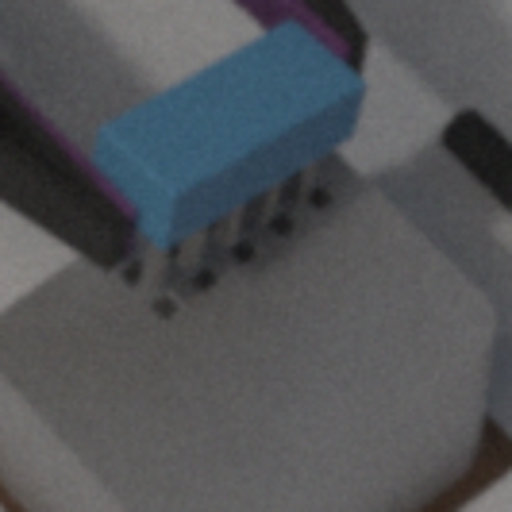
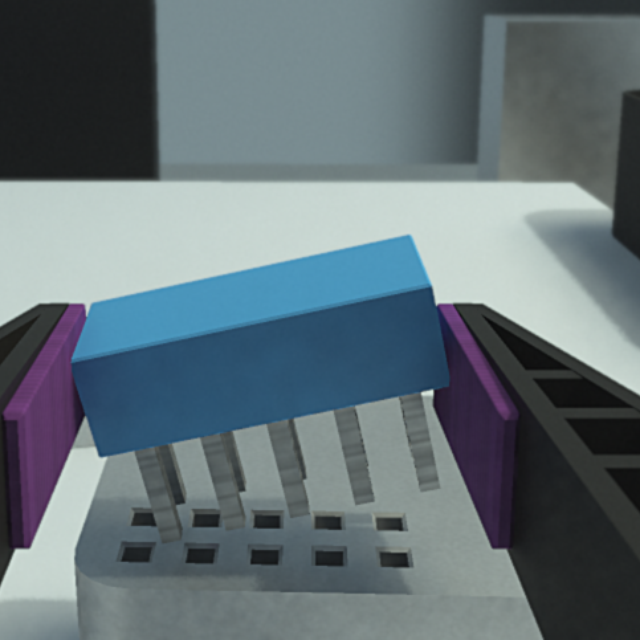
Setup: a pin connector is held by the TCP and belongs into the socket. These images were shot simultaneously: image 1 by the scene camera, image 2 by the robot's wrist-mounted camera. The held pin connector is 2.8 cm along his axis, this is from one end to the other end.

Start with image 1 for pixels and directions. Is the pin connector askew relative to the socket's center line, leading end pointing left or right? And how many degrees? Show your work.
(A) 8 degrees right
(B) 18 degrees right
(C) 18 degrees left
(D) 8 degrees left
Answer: Leading end at (207, 224)
20 mm back along its center line: (227, 138)
If it were straight, that would be at (208, 154)
The difference has a component of 18.1 px right
At about 6.54 px/mm, that's 18.1 / 6.54 = 2.8 mm
Its tail end leans asin(2.8 / 20) = 8° that way, so its leading end points left
So: D
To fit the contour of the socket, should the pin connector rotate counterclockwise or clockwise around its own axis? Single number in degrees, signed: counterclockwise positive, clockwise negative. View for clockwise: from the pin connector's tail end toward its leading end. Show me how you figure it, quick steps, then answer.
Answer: Across its leading end, its midline runs from (184, 204) to (229, 245)
Matched to the socket, that would run from (185, 203) to (228, 245)
So it's rolled about 2° counterclockwise
So: -2
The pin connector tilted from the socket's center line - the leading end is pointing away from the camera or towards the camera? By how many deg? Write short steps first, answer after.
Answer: If it were straight, the pin connector would be seen about 32° from end-on
It's seen about 43° from end-on
Its tail end leans 43 - 32 = 11° away from the camera, so its leading end points towards the camera
So: 11 degrees towards
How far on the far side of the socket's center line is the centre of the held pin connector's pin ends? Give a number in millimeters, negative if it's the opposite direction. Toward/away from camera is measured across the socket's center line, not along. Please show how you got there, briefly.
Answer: Image 1: leading end at (207, 224), socket at (227, 233)
Image 2: leading end at (298, 492), socket at (265, 536)
Let g be the gap along the axis, d the offset away from image 1's camera, and s the offset to the right in image 1
s ≈ -3.2 mm
In image 1 it looks 1.2 mm out along the axis: 0.53 g + 0.85 d = 1.2
In image 2 it looks 5.3 mm out along the axis: 0.84 g - 0.39 d + 0.38 s = 5.3
Solving: g = 6.5 mm, d = -2.7 mm
So: -2.7
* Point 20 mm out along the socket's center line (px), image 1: (229, 164)
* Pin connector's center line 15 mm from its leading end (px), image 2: (272, 388)
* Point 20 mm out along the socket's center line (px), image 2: (265, 393)
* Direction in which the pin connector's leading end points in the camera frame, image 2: [0.22, 0.92, 0.32]
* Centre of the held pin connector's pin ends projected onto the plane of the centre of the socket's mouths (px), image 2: (298, 537)
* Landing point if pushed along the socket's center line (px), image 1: (206, 246)
